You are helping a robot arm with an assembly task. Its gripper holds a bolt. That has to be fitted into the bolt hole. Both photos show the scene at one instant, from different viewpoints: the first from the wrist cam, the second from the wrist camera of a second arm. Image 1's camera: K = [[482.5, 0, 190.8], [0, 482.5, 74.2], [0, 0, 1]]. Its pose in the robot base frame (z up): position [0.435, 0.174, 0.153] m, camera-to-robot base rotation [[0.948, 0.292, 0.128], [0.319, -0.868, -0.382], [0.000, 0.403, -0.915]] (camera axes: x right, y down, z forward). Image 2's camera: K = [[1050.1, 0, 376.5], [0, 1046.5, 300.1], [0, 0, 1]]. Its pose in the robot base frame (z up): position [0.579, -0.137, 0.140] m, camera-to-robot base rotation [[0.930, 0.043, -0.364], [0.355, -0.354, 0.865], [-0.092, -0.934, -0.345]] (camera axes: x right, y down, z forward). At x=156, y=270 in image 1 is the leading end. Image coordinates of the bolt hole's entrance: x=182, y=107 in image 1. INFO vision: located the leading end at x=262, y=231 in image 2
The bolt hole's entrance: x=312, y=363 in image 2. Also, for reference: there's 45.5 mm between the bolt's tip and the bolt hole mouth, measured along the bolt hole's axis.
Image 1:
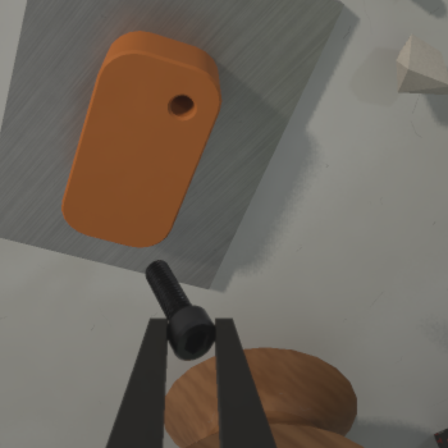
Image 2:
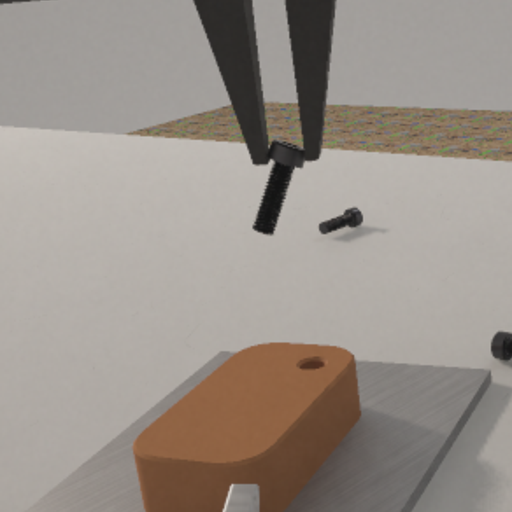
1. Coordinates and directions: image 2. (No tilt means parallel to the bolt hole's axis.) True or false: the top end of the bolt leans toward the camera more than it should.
False
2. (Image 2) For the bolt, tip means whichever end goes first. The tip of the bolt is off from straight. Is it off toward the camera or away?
toward
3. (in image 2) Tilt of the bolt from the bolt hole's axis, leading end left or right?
Left
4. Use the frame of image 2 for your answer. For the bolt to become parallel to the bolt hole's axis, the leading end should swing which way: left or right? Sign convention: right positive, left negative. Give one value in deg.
25
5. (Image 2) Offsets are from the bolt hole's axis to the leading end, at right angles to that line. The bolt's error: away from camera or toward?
Toward the camera.
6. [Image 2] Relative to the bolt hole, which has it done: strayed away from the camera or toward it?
toward
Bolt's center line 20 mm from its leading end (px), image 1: x=190, y=330
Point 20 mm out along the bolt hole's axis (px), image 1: x=181, y=142
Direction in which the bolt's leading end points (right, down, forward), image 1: [-0.40, -0.24, 0.88]
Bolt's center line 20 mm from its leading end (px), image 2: x=286, y=156
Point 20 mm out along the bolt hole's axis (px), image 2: x=304, y=297
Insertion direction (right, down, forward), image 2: [0.09, 0.93, 0.34]
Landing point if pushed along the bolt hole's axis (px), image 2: x=284, y=393
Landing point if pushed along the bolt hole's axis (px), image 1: x=165, y=161
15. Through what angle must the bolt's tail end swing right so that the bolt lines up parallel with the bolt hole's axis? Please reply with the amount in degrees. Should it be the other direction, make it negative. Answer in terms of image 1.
-23
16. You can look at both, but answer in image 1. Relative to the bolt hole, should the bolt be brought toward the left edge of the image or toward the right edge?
It should be brought toward the right edge.
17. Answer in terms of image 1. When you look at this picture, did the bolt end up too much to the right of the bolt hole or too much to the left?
left
